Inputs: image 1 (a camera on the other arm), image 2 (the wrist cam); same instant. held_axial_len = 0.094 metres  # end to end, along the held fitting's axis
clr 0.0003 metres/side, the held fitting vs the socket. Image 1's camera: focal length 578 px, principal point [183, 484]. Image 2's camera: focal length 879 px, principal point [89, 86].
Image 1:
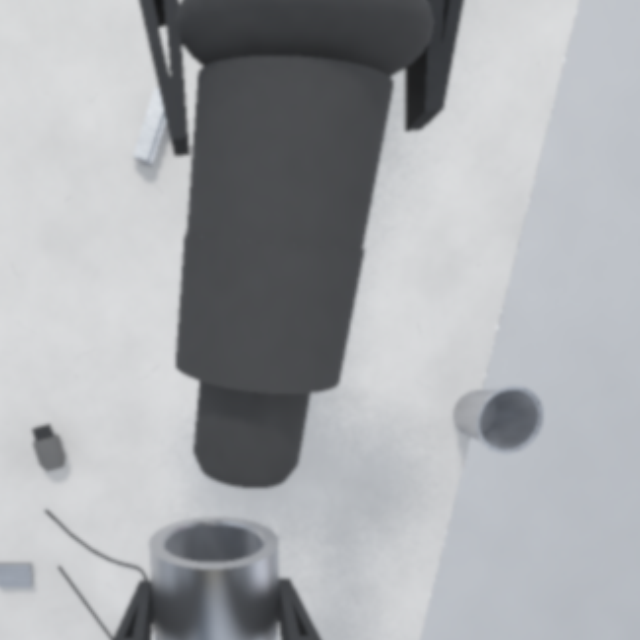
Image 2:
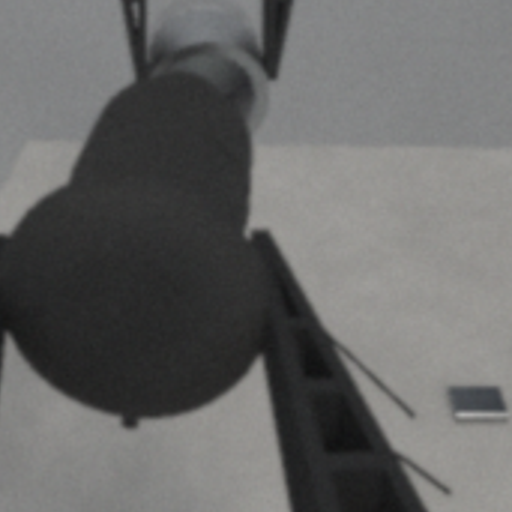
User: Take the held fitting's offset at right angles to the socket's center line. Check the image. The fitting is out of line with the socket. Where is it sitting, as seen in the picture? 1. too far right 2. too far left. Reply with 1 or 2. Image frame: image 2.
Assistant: 2
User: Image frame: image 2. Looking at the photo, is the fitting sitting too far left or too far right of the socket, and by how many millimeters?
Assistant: Too far left, 7.2 mm
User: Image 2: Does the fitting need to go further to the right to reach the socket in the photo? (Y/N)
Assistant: Y
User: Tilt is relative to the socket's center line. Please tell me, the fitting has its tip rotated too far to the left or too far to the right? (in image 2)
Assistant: Too far to the right.
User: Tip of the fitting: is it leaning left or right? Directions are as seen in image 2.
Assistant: Right.
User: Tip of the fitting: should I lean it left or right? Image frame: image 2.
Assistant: Left.
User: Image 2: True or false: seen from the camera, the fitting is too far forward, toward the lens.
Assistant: True
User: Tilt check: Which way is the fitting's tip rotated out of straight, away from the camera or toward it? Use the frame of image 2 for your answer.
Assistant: The tip is rotated 7° away from the camera.
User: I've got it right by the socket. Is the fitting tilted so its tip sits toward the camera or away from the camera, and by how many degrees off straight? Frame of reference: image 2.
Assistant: Tip away from the camera, 7°
